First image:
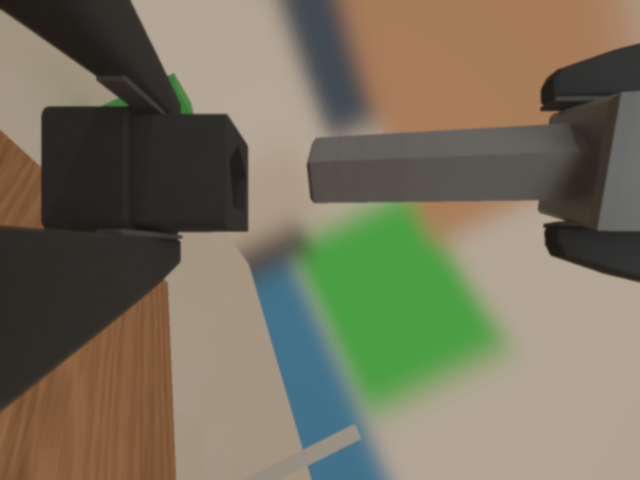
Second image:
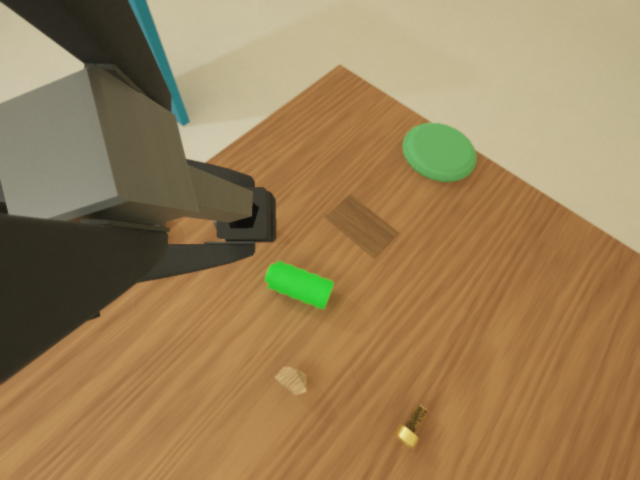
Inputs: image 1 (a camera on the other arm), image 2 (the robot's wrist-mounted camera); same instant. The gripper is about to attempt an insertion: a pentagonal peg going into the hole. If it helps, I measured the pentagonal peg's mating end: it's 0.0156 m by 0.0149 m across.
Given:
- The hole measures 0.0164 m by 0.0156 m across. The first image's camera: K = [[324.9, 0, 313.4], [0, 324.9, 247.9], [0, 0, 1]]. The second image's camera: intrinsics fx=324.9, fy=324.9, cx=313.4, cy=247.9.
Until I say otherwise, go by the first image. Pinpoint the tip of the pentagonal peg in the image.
[313, 173]

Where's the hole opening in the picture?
[238, 180]

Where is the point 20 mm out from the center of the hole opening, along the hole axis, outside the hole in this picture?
[323, 180]

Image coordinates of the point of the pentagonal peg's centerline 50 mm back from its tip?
[547, 165]

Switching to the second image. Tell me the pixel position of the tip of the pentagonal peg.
[237, 203]

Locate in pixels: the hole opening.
[241, 212]

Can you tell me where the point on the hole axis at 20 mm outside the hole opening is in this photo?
[231, 207]

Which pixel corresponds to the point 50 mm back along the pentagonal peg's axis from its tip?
[156, 181]

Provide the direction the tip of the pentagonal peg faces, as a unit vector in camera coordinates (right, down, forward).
[0.17, -0.03, 0.99]

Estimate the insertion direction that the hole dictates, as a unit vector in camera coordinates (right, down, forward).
[-0.03, -0.01, 1.00]

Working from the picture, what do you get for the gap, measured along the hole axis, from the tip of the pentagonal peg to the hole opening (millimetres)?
17.5 mm

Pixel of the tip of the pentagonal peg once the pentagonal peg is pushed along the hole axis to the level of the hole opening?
[245, 208]

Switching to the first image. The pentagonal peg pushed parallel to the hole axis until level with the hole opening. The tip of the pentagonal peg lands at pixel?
[240, 173]

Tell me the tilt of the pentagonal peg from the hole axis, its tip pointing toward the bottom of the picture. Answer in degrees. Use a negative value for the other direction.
2

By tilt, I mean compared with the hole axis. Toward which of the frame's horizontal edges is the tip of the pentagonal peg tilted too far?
Toward the bottom edge

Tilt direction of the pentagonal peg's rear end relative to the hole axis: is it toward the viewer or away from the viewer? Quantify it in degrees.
toward, 12 degrees

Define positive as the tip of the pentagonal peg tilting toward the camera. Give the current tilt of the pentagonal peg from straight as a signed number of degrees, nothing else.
-12

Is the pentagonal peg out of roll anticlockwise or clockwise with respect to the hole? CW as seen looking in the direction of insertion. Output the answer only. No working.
anticlockwise

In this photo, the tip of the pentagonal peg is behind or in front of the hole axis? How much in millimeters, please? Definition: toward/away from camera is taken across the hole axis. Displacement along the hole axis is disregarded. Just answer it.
behind, 2.1 mm

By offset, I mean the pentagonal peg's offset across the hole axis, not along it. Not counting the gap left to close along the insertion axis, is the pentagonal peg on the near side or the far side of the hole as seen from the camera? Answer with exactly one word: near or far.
far

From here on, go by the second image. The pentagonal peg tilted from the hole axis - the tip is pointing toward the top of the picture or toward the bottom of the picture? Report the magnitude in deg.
up, 1 degree

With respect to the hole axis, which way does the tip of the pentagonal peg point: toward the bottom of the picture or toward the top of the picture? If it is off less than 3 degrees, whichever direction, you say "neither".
neither
